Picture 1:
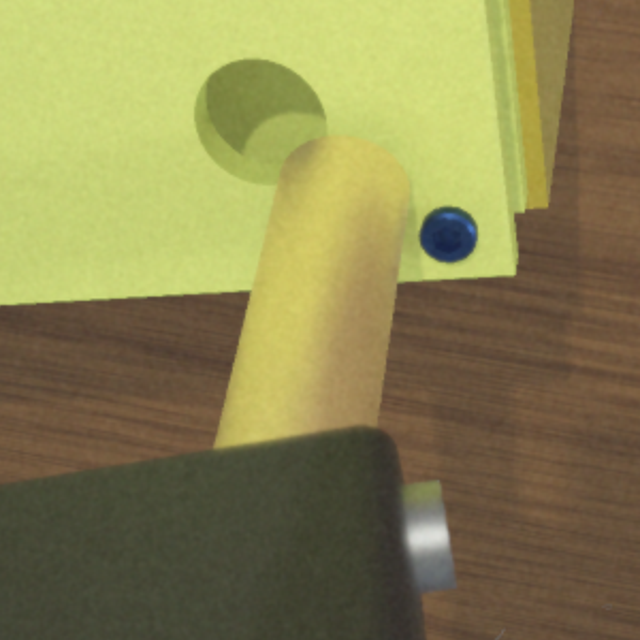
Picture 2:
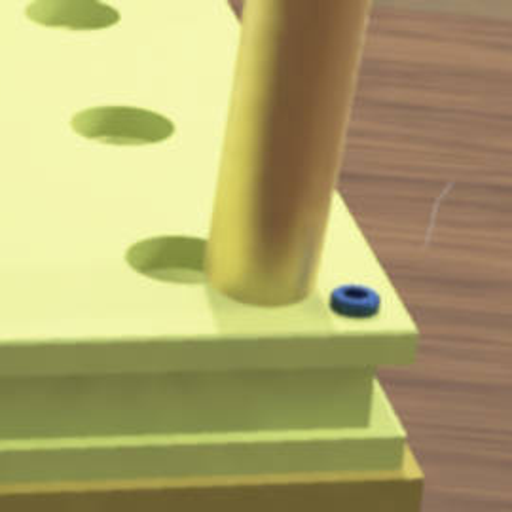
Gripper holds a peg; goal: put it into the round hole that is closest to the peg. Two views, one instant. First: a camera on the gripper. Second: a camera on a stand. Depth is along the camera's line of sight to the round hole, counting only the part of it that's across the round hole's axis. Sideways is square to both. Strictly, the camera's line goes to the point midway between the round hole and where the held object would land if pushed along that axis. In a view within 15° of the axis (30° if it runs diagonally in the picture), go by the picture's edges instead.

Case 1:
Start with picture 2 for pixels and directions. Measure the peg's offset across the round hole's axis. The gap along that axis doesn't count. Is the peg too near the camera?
Yes

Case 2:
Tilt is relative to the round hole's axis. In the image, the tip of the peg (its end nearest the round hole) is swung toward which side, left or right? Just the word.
left

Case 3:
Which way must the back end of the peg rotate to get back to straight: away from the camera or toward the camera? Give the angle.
Away from the camera, 12°

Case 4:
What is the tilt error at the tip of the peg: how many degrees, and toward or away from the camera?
12° away from the camera

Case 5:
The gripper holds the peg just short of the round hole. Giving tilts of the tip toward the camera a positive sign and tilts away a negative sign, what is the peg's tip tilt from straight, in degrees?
-12°

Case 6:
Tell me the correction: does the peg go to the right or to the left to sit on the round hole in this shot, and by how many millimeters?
To the left, 8.3 millimeters

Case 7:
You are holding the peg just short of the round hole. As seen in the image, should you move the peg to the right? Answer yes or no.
No
